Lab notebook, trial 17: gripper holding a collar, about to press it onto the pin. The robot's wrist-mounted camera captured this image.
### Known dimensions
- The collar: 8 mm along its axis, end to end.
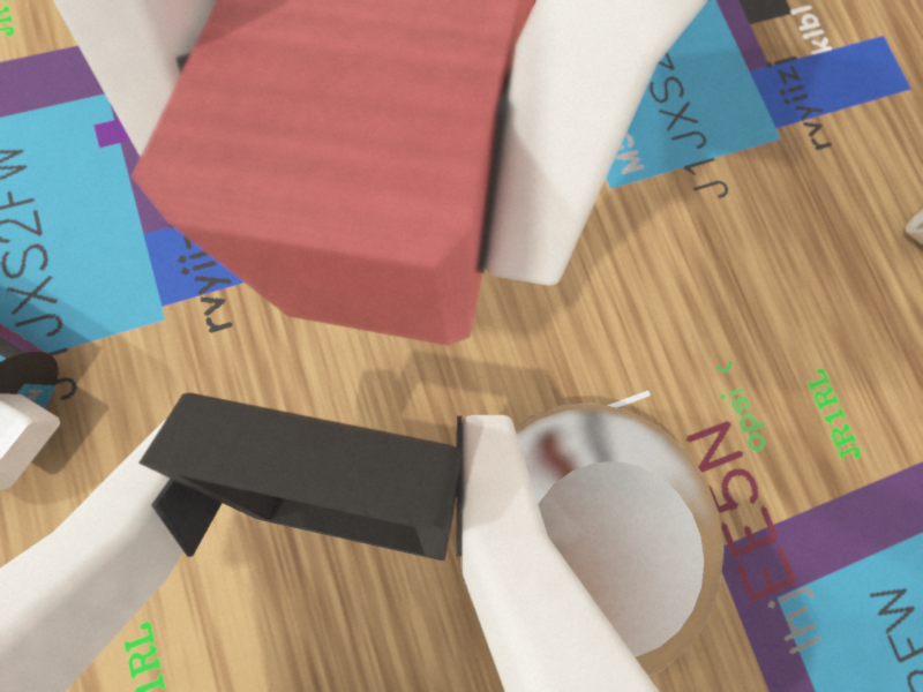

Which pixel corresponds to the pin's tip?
[341, 298]

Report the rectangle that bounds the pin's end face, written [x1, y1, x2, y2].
[169, 223, 448, 345]

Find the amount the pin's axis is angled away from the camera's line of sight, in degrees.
72

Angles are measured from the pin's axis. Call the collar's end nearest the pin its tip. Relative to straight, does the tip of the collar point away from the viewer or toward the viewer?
away

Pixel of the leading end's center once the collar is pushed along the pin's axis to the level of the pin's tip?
[372, 359]

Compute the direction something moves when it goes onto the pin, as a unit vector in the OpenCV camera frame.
[0.19, -0.95, 0.26]

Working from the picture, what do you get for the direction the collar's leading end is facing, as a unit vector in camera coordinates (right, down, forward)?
[0.19, -0.82, 0.54]

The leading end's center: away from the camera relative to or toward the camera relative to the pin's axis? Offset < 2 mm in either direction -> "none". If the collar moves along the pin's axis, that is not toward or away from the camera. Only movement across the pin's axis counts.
away

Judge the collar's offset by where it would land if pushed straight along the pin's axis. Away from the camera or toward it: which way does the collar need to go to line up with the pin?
toward

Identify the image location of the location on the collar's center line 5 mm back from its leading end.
[333, 497]

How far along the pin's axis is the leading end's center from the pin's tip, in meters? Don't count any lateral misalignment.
0.0152 m

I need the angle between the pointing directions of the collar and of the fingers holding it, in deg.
25

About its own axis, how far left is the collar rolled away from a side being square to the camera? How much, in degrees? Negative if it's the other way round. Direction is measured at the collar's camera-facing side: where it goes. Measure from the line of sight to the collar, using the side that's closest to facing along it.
17

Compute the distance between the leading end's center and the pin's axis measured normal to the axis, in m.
0.0258
